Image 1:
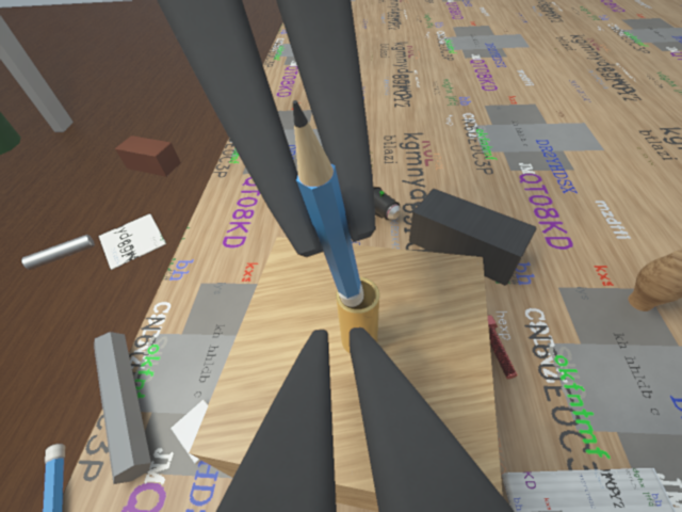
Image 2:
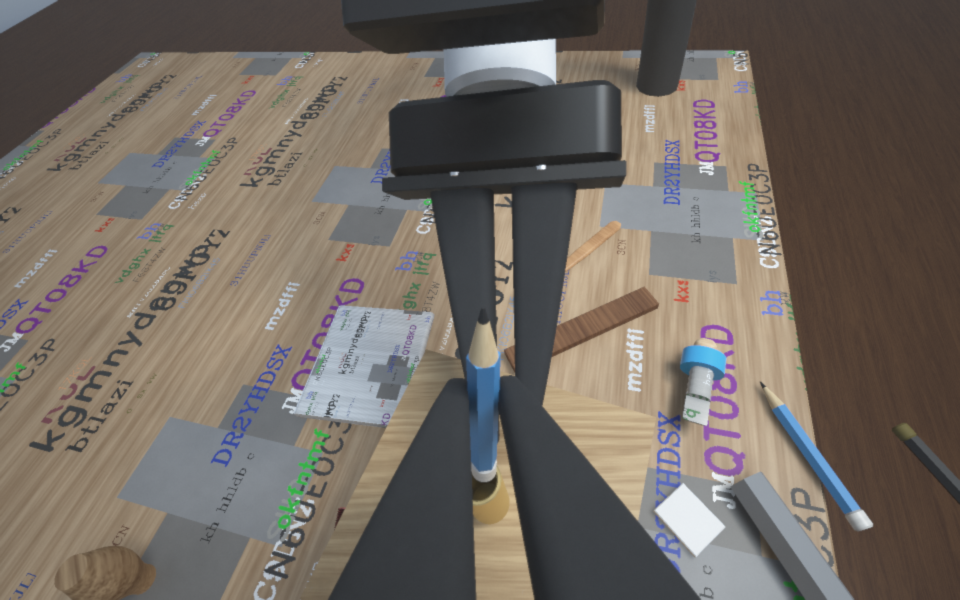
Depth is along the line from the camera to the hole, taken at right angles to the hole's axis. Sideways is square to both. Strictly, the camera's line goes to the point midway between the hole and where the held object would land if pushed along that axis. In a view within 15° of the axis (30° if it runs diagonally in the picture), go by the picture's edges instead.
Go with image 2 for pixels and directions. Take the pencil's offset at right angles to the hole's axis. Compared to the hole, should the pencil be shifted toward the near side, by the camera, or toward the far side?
Toward the near side, 1 mm.

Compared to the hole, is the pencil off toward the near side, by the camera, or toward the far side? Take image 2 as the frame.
Toward the far side, 1 mm.

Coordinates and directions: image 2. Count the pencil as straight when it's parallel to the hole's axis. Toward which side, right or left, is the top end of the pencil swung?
right

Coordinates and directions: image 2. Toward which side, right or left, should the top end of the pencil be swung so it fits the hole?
left

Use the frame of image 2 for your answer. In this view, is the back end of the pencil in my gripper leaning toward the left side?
No

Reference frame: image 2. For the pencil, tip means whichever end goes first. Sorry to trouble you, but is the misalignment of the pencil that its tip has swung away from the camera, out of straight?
No

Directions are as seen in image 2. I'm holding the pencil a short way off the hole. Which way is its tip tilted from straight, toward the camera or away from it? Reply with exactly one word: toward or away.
toward

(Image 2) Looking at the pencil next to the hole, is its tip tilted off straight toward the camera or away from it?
Its tip is tilted off toward the camera.

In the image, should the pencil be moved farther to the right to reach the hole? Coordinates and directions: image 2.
No
